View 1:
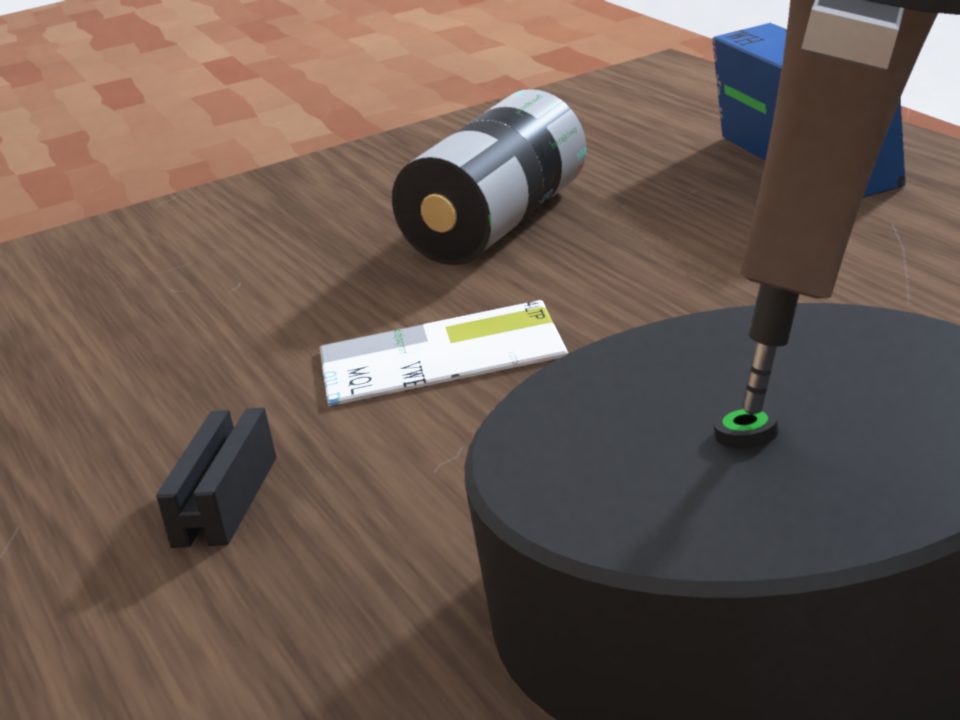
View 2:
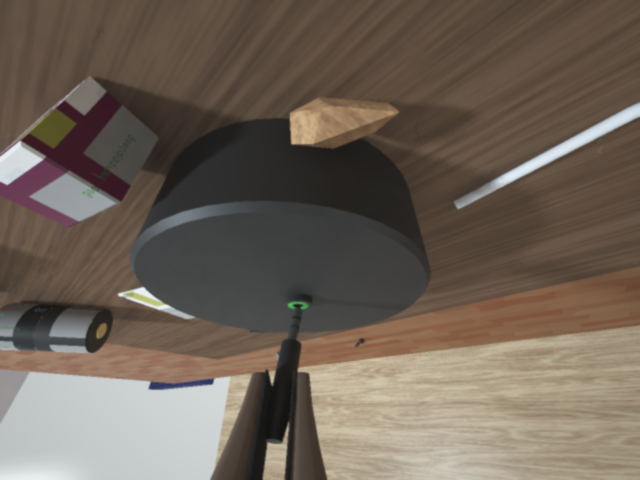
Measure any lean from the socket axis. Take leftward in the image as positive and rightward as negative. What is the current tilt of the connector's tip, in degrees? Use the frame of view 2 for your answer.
-6°
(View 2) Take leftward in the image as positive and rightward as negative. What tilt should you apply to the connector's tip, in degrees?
6°
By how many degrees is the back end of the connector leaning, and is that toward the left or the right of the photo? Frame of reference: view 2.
6°, toward the left.
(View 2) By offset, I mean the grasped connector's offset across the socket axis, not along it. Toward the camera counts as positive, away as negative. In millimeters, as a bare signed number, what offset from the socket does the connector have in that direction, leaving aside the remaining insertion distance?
1.3
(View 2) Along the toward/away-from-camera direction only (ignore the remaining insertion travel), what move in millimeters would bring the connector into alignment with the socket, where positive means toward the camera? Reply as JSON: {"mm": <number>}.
{"mm": -1.3}
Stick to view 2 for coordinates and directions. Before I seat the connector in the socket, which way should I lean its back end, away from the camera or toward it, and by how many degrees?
Away from the camera, by 16 degrees.
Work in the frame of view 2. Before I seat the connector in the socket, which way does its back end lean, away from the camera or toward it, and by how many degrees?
Toward the camera, by 16 degrees.
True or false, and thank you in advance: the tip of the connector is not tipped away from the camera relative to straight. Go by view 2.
False
